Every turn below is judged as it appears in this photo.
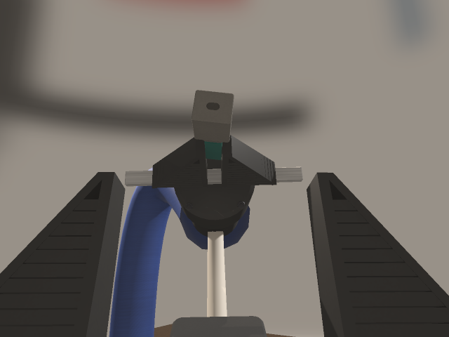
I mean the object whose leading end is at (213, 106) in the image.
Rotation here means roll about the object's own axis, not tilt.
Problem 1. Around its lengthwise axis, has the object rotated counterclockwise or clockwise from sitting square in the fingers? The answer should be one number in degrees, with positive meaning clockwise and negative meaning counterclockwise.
8

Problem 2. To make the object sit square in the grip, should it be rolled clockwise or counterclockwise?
counterclockwise
